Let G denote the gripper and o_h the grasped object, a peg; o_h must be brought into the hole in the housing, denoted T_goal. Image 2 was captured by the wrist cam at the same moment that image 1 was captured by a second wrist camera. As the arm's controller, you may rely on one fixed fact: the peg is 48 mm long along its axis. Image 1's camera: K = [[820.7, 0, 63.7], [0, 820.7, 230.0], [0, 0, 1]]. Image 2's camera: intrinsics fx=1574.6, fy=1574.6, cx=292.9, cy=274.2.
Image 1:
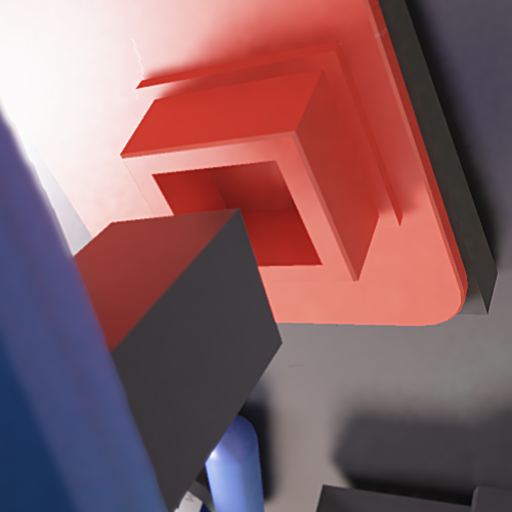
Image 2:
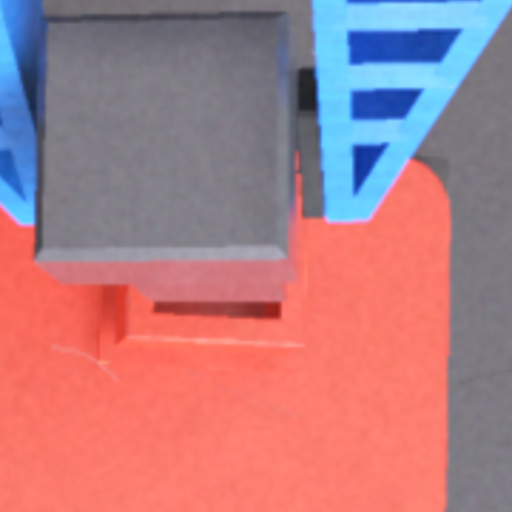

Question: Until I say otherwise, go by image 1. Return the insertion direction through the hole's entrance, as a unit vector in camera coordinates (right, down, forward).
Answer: [0.44, -0.69, 0.57]
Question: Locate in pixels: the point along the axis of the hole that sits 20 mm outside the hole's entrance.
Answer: (175, 348)
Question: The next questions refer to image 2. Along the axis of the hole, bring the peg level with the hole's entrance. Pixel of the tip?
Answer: (201, 249)
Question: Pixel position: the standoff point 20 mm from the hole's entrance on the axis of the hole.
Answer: (250, 226)
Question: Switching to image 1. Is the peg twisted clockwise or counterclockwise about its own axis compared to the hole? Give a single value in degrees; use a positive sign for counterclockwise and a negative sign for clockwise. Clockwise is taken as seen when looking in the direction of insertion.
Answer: 1
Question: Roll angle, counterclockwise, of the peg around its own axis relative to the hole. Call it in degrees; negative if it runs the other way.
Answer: 1
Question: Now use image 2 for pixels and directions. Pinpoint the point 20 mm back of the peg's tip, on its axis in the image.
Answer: (198, 198)
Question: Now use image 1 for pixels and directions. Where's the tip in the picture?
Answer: (194, 280)
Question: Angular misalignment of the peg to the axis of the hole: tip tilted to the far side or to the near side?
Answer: Far side
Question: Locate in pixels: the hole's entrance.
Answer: (236, 219)
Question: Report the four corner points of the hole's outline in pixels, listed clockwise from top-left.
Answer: (151, 174), (275, 160), (322, 265), (203, 267)
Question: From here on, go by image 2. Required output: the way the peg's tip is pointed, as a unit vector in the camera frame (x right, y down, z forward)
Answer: [0.06, 0.16, 0.99]
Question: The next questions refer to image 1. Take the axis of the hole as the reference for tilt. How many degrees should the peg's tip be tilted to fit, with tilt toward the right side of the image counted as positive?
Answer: -10°
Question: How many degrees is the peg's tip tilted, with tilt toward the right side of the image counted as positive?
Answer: 10°
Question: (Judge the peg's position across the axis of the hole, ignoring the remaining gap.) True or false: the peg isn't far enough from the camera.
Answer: True
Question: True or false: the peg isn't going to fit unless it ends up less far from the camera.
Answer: False
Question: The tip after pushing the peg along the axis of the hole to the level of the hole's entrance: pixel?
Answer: (231, 204)
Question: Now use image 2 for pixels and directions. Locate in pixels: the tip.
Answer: (219, 233)
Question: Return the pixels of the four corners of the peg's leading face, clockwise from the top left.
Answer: (152, 168), (287, 166), (287, 300), (150, 302)
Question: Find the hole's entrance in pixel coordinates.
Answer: (219, 252)
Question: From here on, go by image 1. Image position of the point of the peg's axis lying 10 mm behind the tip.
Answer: (151, 330)
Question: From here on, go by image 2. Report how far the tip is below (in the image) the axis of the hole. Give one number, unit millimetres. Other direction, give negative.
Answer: -0.4
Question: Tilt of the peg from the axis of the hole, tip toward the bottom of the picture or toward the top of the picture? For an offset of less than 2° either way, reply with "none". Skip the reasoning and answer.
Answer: none
